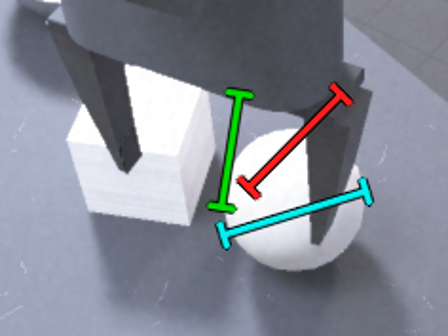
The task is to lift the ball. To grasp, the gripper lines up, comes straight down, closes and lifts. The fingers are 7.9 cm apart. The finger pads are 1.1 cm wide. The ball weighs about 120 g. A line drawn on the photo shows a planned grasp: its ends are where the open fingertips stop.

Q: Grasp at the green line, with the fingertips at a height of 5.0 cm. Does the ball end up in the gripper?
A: No.
